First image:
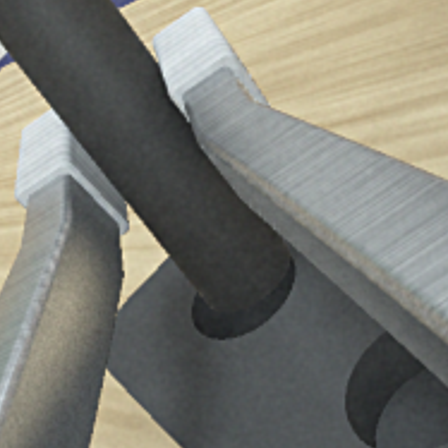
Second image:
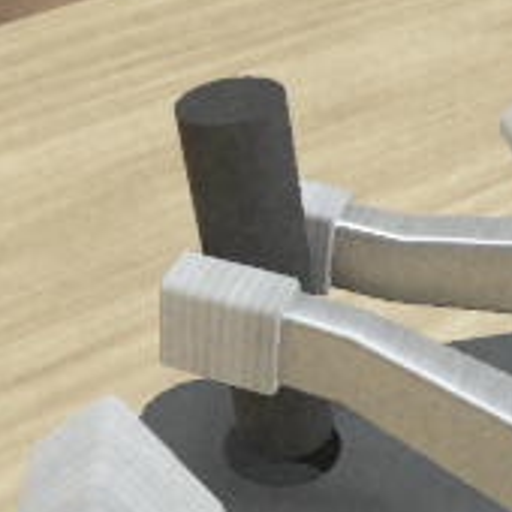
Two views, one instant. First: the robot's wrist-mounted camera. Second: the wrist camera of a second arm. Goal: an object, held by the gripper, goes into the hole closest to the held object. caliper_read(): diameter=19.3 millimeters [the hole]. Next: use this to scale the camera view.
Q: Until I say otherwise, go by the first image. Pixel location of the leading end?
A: [247, 275]

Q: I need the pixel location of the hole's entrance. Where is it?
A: [242, 290]

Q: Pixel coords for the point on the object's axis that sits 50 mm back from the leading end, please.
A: [53, 18]

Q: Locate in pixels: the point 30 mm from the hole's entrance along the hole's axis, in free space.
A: [136, 159]

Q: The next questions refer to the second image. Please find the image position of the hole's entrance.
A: [282, 445]

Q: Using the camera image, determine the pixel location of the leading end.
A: [286, 427]

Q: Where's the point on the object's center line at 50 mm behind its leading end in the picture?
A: [239, 153]

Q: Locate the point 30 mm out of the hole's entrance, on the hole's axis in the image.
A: [276, 294]

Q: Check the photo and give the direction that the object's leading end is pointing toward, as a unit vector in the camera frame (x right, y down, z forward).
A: [0.16, 0.81, 0.56]

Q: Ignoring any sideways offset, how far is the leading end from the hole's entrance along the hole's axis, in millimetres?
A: 2.1 mm

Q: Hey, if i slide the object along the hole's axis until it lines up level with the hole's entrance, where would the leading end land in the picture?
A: [286, 437]

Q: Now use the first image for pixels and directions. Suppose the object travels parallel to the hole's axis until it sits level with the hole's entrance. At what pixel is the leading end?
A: [253, 283]

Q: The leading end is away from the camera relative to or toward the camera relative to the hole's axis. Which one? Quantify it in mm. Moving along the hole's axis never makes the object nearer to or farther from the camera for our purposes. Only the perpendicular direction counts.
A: Toward, 0.5 mm

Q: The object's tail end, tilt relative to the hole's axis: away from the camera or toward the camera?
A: Away

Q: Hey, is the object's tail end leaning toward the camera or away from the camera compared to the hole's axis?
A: Away
